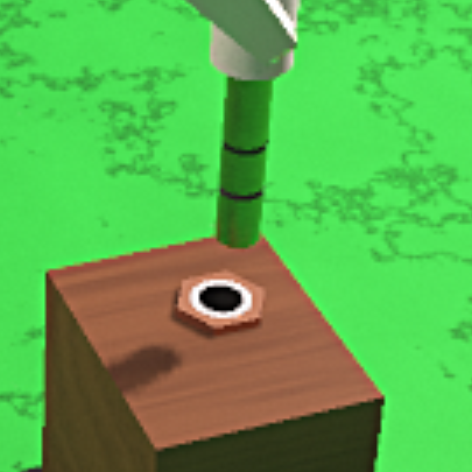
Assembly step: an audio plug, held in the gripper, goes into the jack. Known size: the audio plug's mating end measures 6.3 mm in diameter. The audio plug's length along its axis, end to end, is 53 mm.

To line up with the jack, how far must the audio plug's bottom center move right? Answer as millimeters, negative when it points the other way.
-1.6
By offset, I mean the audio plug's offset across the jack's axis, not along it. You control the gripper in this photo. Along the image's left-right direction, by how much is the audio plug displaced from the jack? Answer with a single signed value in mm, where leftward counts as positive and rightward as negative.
-1.6 mm
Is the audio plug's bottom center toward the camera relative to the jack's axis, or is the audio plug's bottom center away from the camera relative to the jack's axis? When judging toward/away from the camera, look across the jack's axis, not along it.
toward
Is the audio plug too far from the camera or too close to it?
Too close to the camera, by 3.3 mm.
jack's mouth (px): (221, 298)
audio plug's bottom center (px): (236, 240)
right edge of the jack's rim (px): (243, 300)
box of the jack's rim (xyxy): [198, 285, 243, 312]
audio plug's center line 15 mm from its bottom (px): (244, 151)
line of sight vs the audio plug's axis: 54 deg
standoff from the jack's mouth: 12.9 mm
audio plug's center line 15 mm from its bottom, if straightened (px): (243, 151)
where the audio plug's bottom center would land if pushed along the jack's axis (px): (231, 313)
